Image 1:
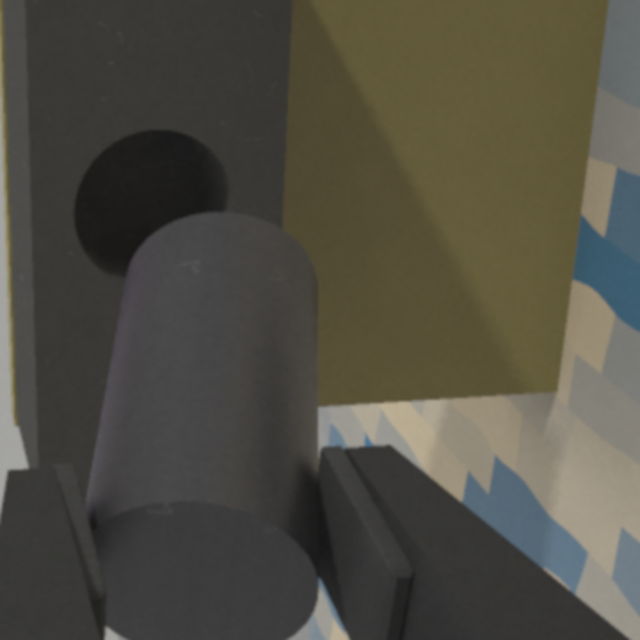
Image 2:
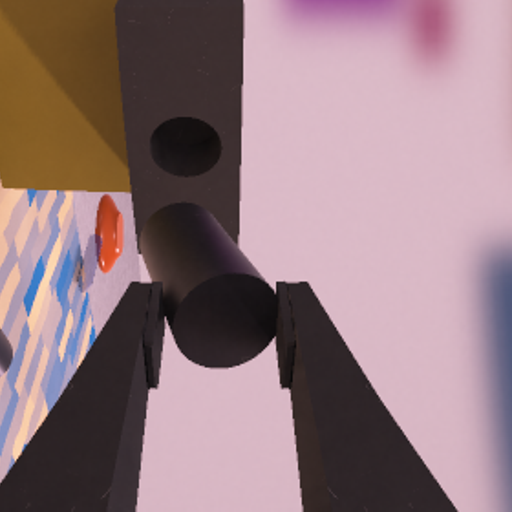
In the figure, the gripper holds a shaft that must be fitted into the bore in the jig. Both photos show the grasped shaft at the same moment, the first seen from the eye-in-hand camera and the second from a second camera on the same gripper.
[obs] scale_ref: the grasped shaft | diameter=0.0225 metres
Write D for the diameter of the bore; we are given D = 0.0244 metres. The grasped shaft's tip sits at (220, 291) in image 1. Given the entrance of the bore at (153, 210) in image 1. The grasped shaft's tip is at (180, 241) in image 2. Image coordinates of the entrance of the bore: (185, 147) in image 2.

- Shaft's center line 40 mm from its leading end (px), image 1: (198, 539)
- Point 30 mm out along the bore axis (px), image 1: (197, 260)
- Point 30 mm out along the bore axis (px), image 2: (180, 205)
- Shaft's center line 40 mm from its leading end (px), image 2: (220, 309)
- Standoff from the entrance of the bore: 45 mm
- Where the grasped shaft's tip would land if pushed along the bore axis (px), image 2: (187, 148)
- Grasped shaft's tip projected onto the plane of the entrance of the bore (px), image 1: (148, 208)
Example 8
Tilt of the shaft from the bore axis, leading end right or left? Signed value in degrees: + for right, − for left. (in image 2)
-13
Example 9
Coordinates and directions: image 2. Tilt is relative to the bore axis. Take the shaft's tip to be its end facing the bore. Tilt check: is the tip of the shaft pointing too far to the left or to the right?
left
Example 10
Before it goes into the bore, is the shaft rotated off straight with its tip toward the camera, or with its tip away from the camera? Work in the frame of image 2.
It's rotated with its tip away from the camera.
